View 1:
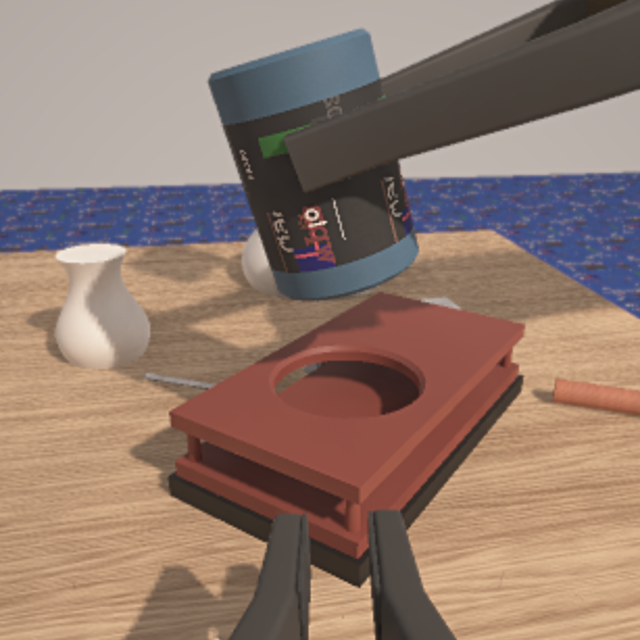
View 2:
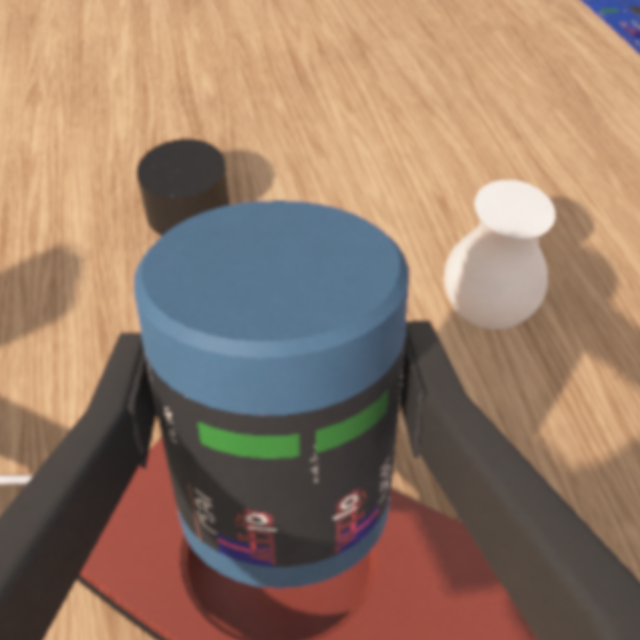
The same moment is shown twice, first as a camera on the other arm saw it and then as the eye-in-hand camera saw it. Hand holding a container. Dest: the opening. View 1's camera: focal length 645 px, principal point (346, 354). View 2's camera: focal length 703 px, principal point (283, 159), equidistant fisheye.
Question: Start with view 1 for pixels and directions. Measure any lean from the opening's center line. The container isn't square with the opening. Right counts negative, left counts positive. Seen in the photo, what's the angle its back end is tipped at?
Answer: 16°
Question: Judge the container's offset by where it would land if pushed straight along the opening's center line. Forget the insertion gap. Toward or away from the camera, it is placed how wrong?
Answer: Too far away from the camera
